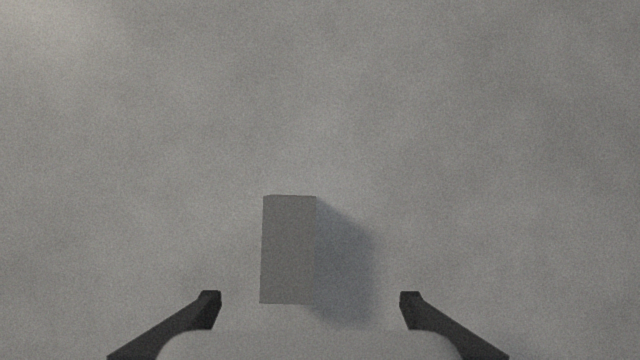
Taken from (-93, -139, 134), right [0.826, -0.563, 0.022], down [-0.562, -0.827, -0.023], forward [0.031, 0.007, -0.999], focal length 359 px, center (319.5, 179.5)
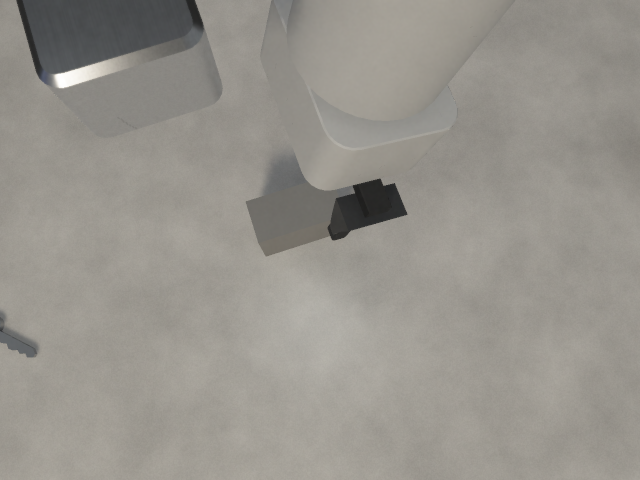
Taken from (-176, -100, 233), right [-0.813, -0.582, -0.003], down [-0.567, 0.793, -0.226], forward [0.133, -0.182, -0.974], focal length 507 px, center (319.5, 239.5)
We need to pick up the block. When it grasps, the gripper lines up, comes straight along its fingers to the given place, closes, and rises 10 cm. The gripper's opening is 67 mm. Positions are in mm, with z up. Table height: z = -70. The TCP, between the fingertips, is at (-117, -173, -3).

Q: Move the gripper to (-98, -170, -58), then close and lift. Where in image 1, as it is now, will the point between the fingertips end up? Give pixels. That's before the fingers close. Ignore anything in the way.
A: (337, 241)

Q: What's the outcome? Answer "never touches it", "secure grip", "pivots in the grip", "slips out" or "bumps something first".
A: bumps something first

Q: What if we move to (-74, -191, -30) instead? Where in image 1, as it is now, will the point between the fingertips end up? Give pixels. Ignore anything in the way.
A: (410, 258)

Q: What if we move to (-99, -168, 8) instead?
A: (346, 265)

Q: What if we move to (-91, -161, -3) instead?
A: (350, 233)

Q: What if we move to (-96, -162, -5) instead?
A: (340, 242)

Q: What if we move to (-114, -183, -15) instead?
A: (330, 304)

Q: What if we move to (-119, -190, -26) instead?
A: (329, 315)
